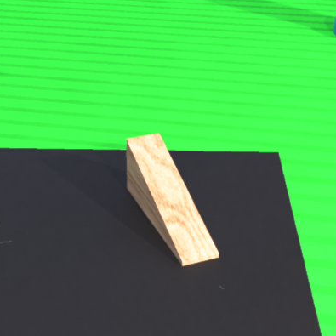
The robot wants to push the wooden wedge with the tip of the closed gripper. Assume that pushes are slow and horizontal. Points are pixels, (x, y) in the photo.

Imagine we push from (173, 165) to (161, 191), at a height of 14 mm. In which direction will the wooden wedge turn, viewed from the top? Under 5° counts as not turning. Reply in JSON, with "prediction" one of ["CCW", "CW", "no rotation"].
{"prediction": "CCW"}
